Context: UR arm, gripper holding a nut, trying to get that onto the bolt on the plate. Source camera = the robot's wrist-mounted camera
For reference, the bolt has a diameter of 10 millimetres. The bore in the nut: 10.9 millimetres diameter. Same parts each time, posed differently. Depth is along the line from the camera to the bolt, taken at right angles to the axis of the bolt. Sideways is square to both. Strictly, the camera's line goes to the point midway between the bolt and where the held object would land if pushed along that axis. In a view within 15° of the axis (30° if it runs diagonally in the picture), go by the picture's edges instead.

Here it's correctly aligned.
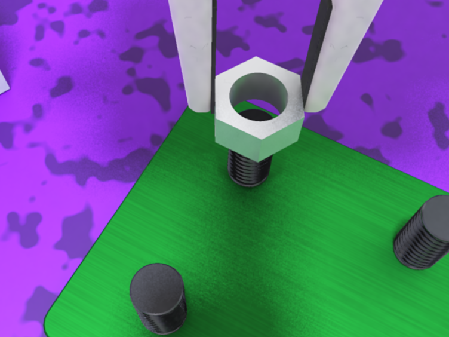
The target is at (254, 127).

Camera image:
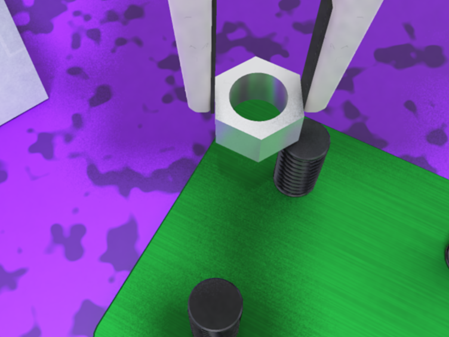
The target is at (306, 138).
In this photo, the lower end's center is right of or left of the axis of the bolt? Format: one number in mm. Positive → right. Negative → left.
-10
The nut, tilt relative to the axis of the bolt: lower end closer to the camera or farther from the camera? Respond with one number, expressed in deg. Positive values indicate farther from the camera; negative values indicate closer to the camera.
0
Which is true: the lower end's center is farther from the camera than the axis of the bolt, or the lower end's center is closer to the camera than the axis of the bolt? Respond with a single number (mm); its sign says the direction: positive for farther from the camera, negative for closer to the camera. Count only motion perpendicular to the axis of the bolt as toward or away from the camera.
0
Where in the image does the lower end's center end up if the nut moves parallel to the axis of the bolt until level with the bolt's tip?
(255, 126)
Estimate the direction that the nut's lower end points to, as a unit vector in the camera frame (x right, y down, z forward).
[0.02, 0.41, 0.91]

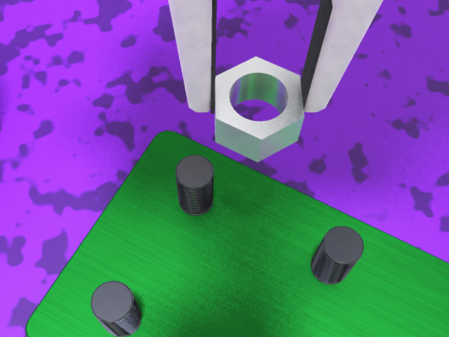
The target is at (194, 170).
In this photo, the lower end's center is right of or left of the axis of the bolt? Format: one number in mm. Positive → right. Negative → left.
13
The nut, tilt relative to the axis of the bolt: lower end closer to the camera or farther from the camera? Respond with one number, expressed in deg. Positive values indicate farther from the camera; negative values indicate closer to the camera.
0
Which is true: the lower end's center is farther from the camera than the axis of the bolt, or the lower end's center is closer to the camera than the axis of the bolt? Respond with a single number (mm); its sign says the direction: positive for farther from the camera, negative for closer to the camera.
-4
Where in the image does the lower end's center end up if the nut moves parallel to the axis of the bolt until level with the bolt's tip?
(245, 188)
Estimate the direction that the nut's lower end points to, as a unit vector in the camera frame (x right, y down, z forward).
[0.00, 0.41, 0.91]

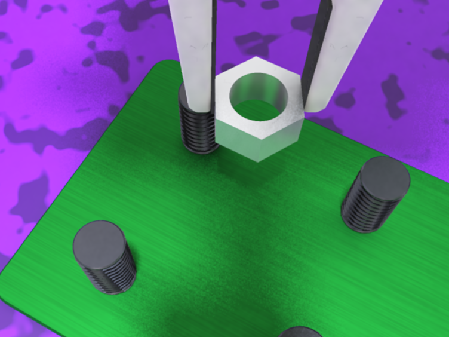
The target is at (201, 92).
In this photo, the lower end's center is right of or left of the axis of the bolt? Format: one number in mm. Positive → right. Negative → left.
11
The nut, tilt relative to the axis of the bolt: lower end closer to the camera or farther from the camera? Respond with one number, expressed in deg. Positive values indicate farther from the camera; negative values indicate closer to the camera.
0
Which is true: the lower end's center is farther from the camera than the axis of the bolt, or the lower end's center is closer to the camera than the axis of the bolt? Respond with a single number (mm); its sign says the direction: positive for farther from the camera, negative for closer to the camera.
-7
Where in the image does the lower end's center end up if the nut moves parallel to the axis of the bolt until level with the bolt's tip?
(254, 125)
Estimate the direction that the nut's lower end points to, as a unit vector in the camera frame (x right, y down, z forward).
[0.00, 0.41, 0.91]

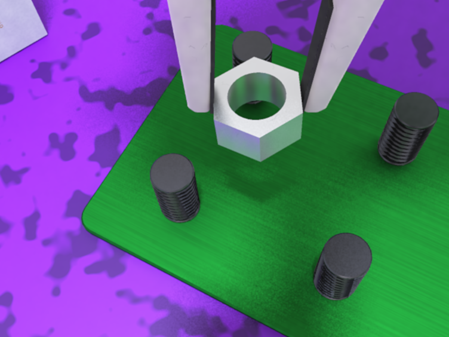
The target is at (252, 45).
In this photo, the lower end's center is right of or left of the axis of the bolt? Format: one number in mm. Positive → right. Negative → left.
2
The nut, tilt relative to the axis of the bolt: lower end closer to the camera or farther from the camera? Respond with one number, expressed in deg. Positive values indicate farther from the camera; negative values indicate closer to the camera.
-2
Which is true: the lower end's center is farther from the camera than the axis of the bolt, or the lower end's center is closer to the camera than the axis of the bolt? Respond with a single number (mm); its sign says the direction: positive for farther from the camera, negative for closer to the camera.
-29
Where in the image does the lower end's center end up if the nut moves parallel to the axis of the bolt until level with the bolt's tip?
(256, 151)
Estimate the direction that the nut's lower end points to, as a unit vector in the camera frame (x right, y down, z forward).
[0.11, 0.44, 0.89]

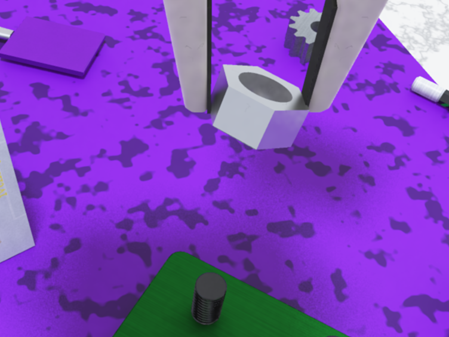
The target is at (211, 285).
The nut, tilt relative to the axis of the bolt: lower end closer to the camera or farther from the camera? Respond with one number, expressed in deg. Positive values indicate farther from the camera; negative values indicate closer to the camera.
-18
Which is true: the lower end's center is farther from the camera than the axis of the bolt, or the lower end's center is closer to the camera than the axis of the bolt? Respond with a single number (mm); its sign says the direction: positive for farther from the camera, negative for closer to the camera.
-4
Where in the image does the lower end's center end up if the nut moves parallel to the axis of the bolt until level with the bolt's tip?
(211, 297)
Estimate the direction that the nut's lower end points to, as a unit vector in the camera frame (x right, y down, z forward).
[-0.33, 0.76, 0.56]

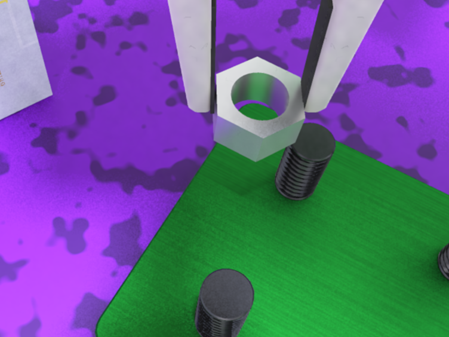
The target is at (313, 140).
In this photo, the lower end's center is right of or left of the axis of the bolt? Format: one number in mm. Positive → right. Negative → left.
-13
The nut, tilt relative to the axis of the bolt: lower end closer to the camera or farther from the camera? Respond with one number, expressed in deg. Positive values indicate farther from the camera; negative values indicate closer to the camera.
2
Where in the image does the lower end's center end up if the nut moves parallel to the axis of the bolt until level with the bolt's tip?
(249, 135)
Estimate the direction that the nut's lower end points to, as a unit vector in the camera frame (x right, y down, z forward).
[-0.08, 0.43, 0.90]

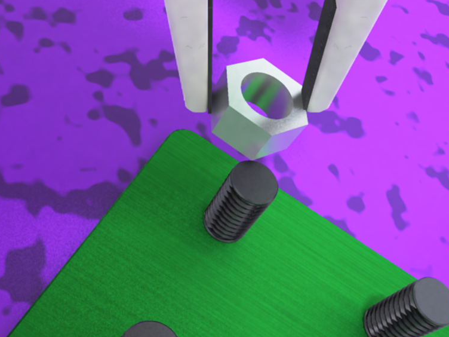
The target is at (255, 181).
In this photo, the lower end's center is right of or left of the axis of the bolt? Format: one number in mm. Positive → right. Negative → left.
-8
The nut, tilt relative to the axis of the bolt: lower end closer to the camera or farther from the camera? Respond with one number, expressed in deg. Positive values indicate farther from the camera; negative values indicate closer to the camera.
-2
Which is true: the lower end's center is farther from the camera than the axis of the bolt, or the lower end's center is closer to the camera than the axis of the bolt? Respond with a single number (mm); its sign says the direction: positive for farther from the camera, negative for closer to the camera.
11
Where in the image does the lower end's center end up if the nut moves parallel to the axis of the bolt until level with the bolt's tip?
(246, 124)
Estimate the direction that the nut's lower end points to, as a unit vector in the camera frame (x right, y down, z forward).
[-0.37, 0.46, 0.81]
